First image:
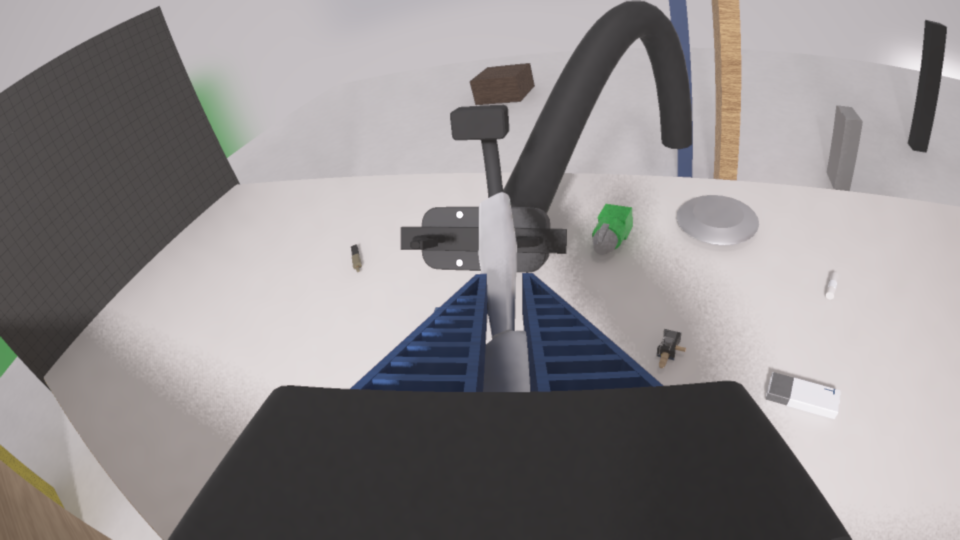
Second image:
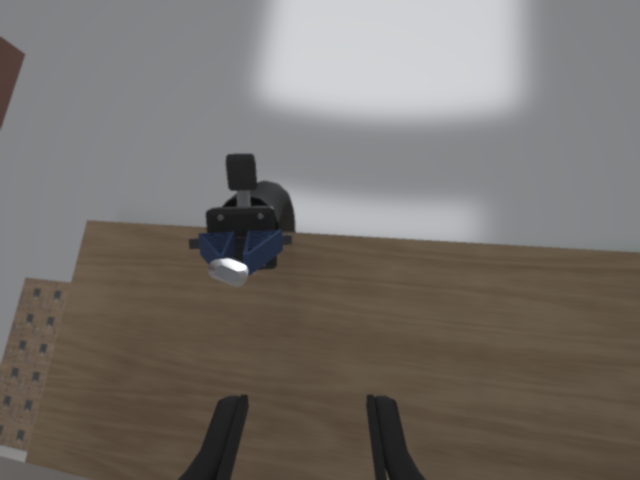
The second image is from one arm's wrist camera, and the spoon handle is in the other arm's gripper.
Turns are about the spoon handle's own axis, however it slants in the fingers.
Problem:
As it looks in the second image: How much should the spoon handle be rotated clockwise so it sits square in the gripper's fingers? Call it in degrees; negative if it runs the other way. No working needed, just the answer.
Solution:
-26
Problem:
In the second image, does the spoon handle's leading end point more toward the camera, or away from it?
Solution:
Toward
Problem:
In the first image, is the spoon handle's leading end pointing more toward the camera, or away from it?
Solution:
Away
